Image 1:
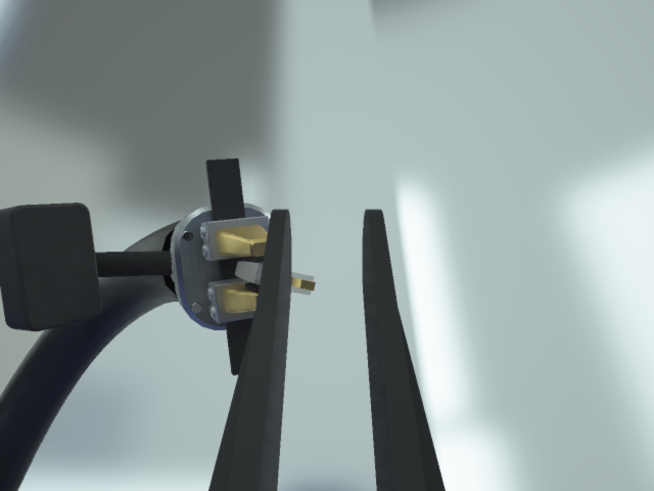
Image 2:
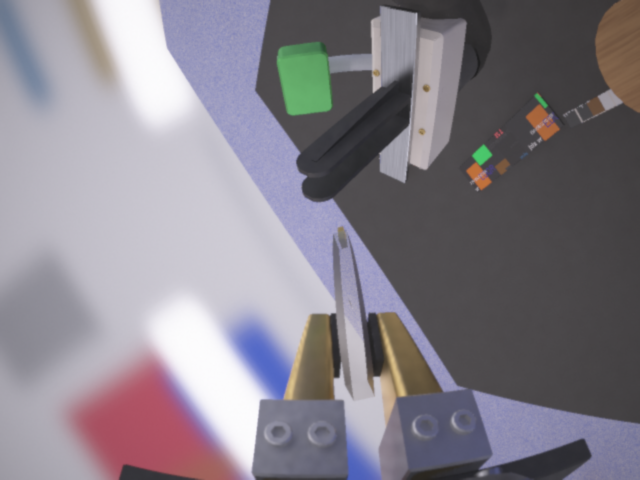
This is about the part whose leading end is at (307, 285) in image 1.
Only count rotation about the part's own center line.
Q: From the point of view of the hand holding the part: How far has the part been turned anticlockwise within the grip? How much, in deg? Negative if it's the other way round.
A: 20
